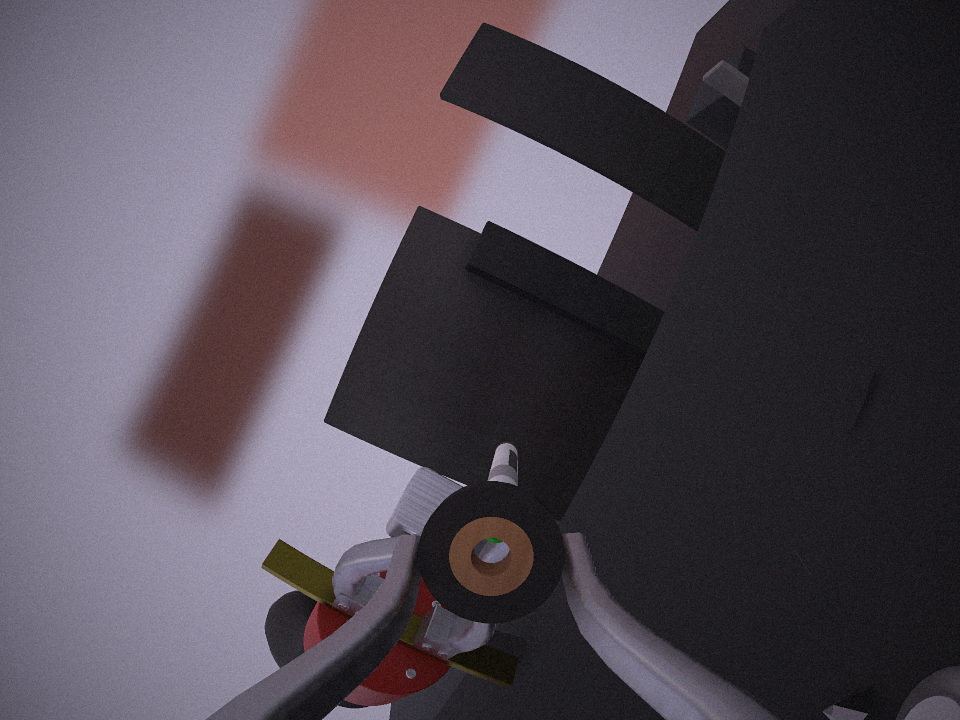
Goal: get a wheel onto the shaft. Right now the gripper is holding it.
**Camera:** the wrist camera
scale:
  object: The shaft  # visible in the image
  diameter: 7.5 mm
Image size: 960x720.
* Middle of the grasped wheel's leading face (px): (491, 545)
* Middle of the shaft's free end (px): (496, 532)
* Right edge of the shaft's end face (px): (503, 533)
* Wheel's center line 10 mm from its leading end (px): (491, 555)
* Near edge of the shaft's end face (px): (497, 525)
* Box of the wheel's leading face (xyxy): [425, 481, 557, 606]
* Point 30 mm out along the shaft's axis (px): (489, 579)
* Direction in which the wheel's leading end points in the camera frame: [0.03, 0.16, 0.99]
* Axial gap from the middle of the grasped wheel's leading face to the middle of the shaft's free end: 10 mm

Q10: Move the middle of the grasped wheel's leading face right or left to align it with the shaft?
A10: Right

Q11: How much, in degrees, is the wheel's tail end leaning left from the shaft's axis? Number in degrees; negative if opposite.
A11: -2

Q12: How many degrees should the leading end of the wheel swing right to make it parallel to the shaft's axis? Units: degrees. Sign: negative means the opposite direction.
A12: 2

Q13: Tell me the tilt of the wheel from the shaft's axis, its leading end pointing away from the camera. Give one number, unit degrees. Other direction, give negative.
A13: 8

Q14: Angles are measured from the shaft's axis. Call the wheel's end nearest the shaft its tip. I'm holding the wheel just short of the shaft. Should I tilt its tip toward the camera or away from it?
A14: Toward the camera.

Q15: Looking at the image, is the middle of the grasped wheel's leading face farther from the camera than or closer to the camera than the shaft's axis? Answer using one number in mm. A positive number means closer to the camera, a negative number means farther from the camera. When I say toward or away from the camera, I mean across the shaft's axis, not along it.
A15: 0
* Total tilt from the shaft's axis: 8°
